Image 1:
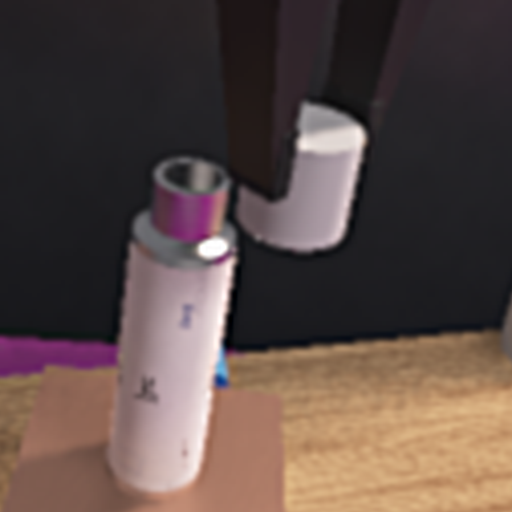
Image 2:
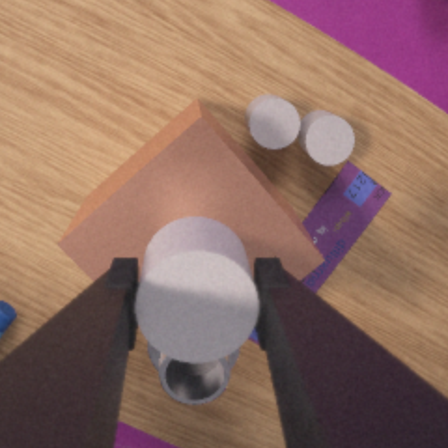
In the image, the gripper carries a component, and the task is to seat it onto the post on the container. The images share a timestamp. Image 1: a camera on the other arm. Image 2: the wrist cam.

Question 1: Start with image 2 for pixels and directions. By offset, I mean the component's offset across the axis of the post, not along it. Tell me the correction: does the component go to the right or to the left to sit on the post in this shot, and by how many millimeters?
To the left, 1.1 millimeters

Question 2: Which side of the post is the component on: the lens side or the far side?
the lens side

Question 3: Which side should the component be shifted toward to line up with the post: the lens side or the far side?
the far side

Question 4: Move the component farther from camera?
Yes
